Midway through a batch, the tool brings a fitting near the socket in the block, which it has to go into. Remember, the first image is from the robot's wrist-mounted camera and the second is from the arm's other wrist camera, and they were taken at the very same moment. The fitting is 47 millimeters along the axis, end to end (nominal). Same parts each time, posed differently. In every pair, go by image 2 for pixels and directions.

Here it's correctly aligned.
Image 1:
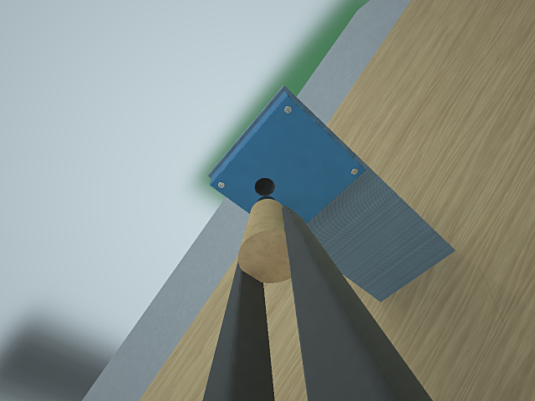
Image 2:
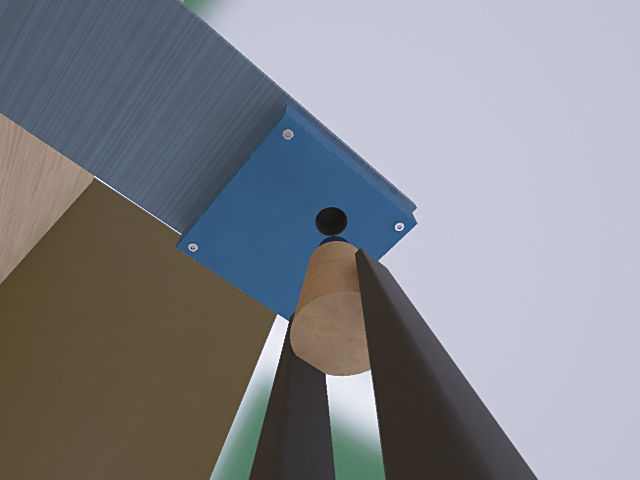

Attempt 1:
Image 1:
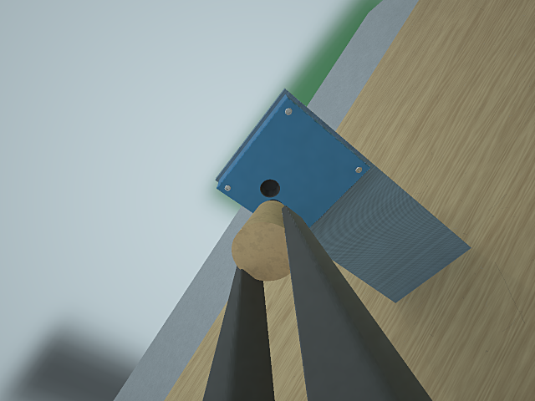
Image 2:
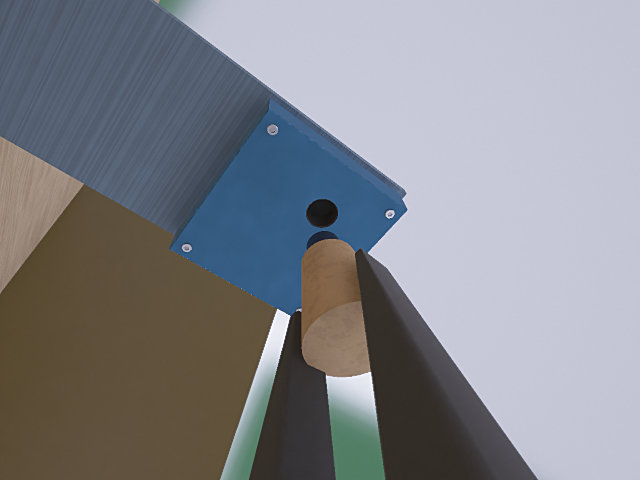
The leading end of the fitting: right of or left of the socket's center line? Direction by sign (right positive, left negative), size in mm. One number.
-1

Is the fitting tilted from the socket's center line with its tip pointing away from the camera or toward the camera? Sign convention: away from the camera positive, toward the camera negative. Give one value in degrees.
-5.4

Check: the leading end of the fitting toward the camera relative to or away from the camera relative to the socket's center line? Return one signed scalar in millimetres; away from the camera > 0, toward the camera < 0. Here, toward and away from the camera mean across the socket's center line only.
-1

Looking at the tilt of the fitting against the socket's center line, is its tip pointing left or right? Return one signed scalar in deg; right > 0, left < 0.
-6.0

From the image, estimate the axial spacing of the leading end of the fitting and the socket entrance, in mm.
26 mm

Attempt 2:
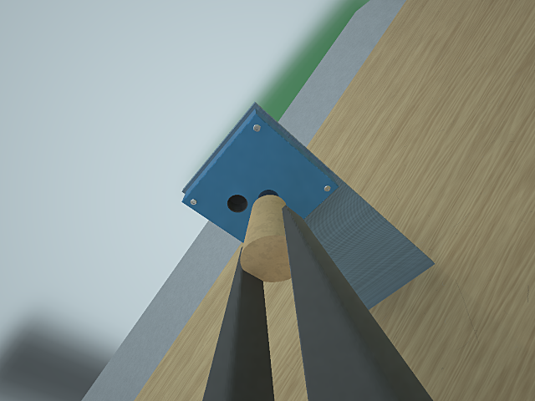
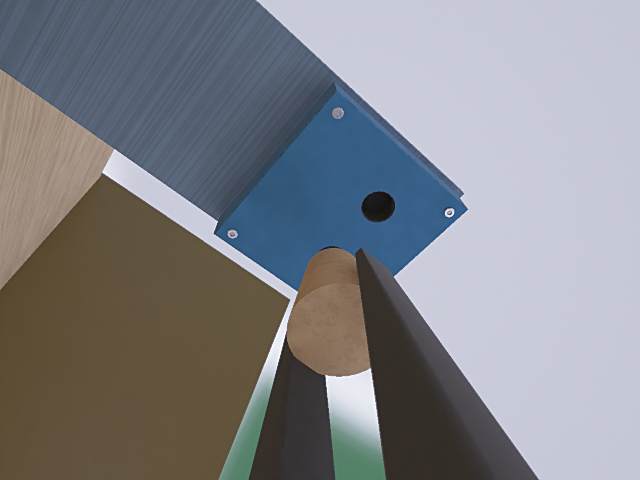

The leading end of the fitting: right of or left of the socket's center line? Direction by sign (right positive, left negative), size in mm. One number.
-21

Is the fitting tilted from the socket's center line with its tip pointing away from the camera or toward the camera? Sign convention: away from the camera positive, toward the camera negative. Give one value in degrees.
6.9

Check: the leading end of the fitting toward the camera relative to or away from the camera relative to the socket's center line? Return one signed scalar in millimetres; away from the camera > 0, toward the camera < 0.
9

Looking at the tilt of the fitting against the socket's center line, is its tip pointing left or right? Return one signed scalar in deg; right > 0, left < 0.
-1.8

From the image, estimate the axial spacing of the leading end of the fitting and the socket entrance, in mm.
17 mm
